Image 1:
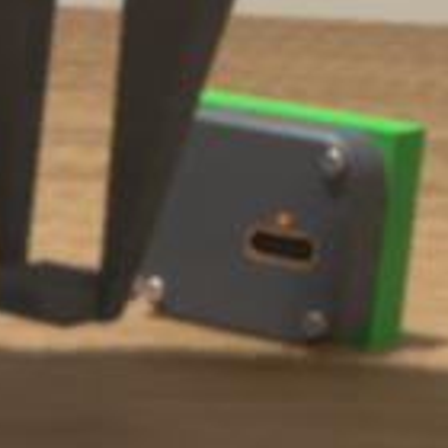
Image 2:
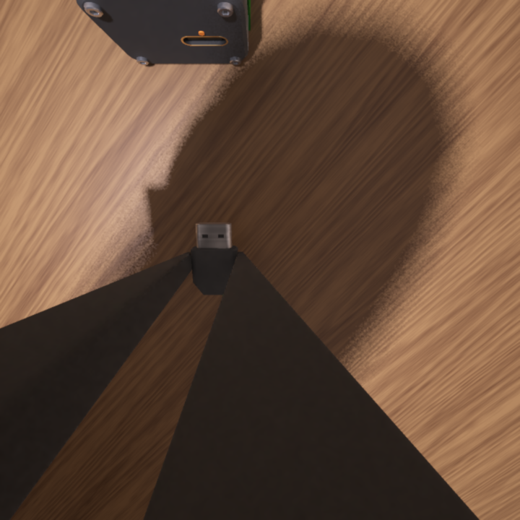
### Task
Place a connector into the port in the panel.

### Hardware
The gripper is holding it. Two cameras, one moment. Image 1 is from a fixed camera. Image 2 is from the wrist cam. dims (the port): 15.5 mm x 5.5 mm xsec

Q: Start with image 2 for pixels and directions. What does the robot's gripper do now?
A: It's lined up and straight, so guide it straight in.
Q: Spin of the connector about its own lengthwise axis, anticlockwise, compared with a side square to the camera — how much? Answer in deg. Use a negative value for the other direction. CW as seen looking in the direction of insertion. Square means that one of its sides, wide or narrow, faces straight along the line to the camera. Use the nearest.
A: 10
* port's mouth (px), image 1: [281, 246]
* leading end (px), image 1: [109, 282]
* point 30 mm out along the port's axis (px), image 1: [206, 262]
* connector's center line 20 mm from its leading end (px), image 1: [50, 294]
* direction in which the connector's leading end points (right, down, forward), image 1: [0.67, -0.13, 0.73]
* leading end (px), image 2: [213, 223]
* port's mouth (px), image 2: [204, 41]
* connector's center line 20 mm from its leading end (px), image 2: [215, 267]
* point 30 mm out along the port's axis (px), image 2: [209, 131]
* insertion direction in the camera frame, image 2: [0.00, -0.96, -0.27]
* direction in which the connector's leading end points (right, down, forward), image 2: [0.00, -0.96, -0.27]
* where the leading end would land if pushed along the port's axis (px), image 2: [204, 41]
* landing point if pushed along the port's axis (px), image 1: [281, 246]
